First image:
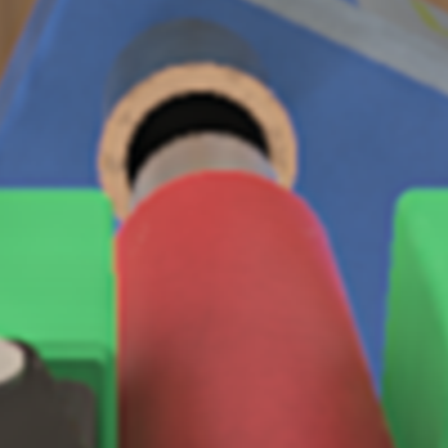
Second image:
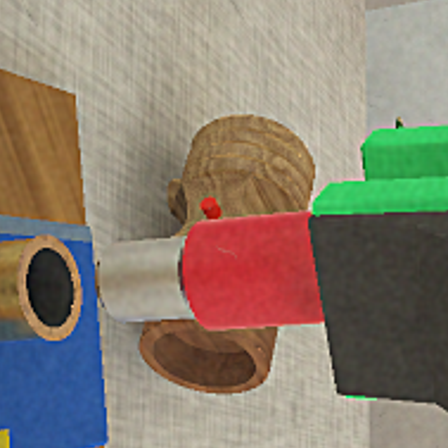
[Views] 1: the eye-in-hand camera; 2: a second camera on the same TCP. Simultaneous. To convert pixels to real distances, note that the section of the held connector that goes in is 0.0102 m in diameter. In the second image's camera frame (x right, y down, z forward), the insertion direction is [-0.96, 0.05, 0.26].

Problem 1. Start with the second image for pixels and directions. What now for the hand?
It's lined up and straight, so push it straight in.
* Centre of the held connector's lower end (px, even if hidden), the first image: [205, 202]
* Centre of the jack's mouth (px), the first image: [197, 161]
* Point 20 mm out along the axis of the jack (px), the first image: [215, 260]
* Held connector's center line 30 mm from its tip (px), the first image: [238, 387]
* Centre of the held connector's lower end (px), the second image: [109, 283]
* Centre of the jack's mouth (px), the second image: [50, 287]
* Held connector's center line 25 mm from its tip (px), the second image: [290, 269]
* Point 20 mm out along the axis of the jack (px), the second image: [189, 276]
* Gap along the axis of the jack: 9 mm
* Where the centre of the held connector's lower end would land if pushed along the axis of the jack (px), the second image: [51, 288]
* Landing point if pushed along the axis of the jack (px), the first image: [198, 163]
